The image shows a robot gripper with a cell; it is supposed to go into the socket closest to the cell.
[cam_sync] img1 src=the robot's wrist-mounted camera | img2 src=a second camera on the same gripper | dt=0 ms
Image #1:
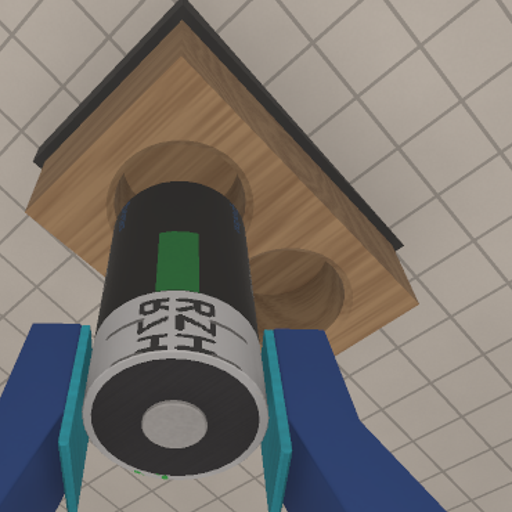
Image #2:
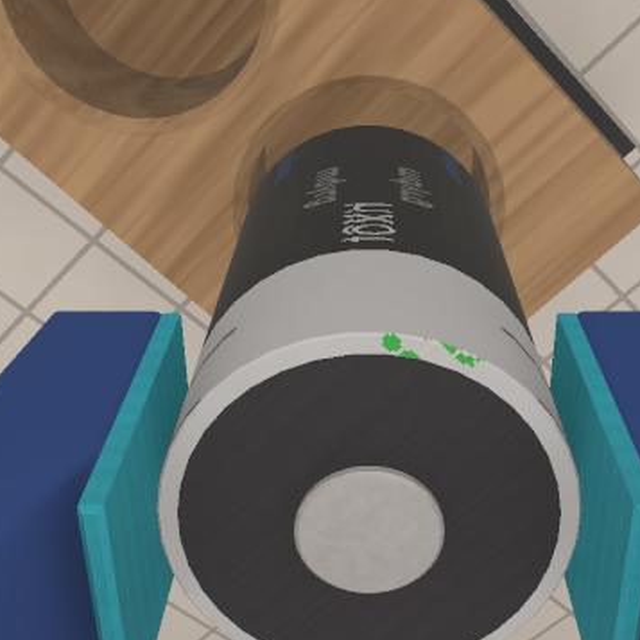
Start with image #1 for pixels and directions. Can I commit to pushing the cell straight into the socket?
Yes. It's lined up and straight, so push it straight in.
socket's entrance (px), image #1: (179, 209)
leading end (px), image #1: (178, 240)
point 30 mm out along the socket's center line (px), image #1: (177, 273)
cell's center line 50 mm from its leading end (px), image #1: (175, 378)
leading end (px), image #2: (368, 250)
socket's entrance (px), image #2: (368, 215)
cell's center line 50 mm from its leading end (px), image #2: (369, 451)
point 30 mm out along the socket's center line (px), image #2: (368, 297)
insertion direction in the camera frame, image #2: [0.00, -0.48, 0.88]
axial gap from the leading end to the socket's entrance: 15 mm
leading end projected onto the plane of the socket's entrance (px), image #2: (368, 213)
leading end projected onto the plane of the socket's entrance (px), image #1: (179, 210)
